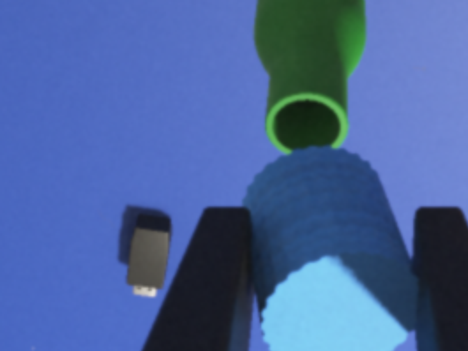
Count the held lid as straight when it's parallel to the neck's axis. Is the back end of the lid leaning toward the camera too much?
Yes
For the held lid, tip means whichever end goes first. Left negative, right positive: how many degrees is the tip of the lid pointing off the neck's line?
-11°
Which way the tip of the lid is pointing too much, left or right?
It points too much to the left.
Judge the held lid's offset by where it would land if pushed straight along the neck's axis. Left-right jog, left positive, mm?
1 mm
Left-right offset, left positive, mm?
-1 mm
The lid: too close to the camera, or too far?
Too close
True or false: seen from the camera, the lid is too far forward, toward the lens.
True
